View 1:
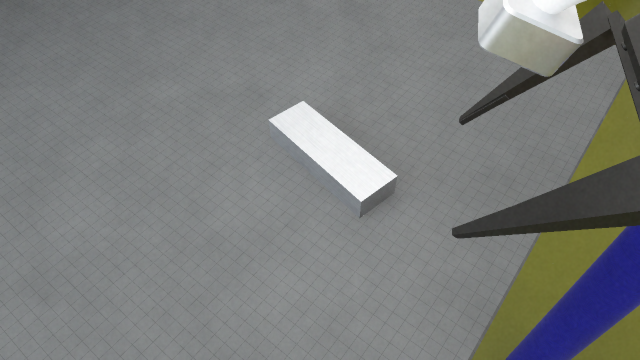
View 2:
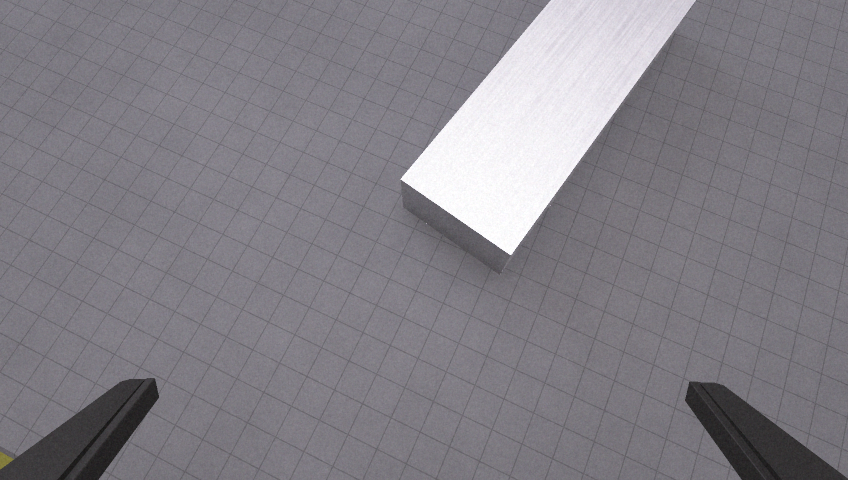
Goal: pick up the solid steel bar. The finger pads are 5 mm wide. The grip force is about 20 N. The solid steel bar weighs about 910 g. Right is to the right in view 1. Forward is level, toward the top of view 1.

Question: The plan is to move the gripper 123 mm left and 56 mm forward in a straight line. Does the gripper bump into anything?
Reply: No.
